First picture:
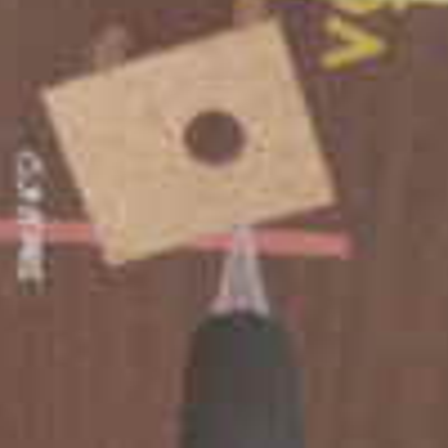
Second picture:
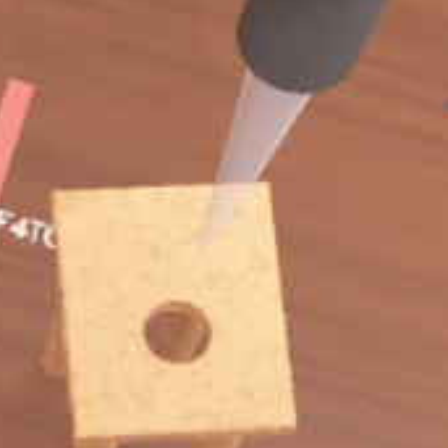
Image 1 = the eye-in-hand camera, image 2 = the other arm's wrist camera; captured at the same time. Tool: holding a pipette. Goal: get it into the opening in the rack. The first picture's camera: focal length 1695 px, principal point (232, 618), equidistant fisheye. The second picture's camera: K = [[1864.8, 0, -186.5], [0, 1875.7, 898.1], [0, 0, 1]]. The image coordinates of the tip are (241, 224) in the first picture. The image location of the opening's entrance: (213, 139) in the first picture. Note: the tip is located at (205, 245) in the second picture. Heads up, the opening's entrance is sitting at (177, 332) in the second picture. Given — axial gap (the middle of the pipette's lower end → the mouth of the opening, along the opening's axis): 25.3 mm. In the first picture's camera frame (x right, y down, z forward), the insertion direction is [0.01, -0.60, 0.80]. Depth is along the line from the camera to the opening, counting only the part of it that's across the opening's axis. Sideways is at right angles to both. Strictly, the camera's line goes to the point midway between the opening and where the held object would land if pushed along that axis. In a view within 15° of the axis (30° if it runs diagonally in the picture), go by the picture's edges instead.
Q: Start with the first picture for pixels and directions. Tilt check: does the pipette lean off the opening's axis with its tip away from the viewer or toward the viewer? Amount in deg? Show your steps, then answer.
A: If it were straight, the pipette would be seen about 24° from end-on
It's seen about 23° from end-on
Its rear end leans 24 - 23 = 1° toward the viewer, so its tip points away from the viewer
So: away, 1 degree

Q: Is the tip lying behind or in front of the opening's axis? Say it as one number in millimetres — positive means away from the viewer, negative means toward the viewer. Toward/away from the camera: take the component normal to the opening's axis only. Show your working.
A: The first picture: tip at (241, 224), opening at (213, 139)
The second picture: tip at (205, 245), opening at (177, 332)
Let g be the gap along the axis, d the offset away from the first picture's camera, and s the offset to the right in the first picture
s ≈ 3.9 mm
In the first picture it looks 10.1 mm out along the axis: 0.35 g + 0.94 d - 0.02 s = 10.1
In the second picture it looks 9.2 mm out along the axis: 0.5 g - 0.1 d - 0.86 s = 9.2
Solving: g = 25.4 mm, d = 1.4 mm
So: 1.4
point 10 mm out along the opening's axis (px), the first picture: (212, 166)
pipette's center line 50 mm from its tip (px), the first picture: (241, 428)
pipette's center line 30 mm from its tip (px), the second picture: (281, 75)
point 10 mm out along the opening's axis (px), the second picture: (195, 290)
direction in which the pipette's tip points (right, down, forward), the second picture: [-0.03, 0.18, 0.98]
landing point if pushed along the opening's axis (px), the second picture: (158, 357)
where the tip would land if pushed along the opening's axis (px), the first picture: (242, 149)
